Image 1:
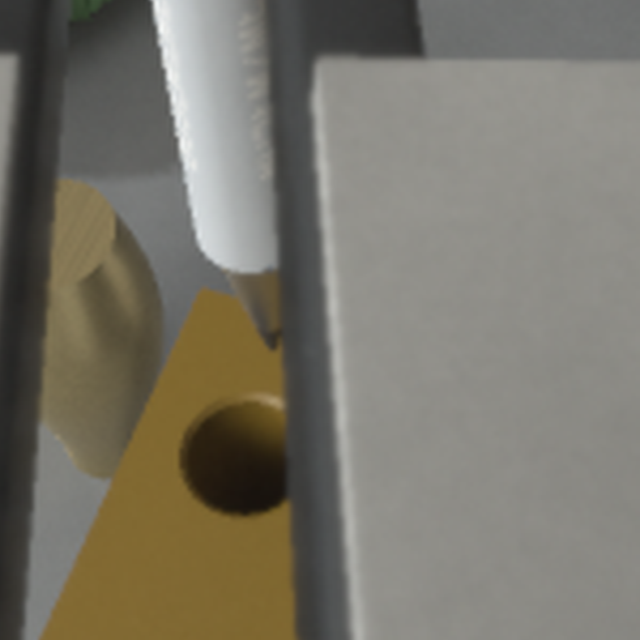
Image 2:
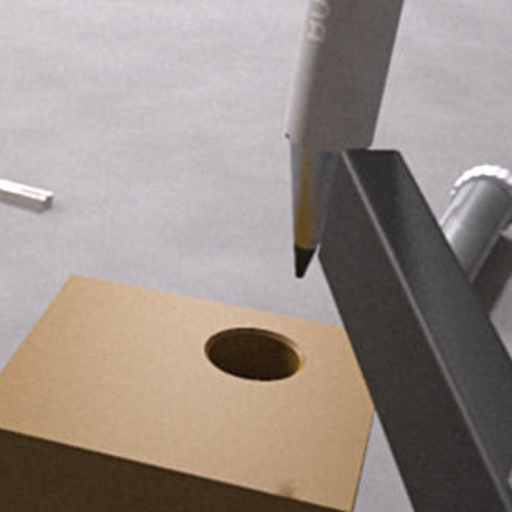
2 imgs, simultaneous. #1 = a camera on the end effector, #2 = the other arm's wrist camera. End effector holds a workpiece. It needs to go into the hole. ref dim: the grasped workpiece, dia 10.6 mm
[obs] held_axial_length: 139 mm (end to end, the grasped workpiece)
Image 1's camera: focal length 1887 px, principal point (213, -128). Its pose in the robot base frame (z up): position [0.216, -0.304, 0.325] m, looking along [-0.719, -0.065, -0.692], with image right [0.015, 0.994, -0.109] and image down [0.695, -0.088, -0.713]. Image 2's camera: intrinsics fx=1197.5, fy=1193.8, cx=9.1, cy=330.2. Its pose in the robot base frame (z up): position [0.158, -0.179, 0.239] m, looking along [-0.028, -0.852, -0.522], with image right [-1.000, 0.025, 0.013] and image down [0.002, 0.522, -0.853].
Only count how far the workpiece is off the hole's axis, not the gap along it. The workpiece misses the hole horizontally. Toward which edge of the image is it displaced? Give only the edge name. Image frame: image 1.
right
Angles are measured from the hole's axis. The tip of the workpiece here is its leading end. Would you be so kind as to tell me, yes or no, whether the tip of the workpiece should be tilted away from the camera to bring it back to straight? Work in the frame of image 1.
Yes
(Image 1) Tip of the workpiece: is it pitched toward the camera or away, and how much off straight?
Toward, 2°
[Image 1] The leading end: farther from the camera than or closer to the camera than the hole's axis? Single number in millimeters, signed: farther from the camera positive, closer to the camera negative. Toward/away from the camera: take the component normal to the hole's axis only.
3
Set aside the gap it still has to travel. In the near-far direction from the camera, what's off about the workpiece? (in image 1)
It's too far from the camera.
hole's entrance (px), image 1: (247, 453)
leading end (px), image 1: (272, 346)
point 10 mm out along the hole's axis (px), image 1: (237, 403)
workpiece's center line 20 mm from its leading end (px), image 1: (253, 220)
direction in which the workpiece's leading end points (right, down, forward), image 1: [0.11, 0.74, 0.67]
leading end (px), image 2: (299, 276)
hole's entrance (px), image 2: (254, 353)
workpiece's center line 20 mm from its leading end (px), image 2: (328, 131)
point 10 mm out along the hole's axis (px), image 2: (263, 290)
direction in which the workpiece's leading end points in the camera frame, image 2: [-0.05, 0.85, 0.52]
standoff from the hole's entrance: 14 mm
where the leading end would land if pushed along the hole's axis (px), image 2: (284, 369)
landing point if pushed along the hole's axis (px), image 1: (284, 422)
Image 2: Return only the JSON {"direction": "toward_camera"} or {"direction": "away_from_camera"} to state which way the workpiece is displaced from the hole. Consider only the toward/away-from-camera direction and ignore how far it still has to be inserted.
{"direction": "toward_camera"}
